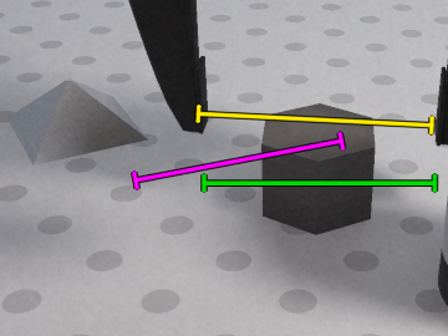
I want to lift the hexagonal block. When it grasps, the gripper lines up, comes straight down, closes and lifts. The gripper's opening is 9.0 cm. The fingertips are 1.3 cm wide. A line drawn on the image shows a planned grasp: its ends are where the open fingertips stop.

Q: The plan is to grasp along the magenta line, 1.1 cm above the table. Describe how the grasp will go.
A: A finger catches its edge, and pushes it aside.
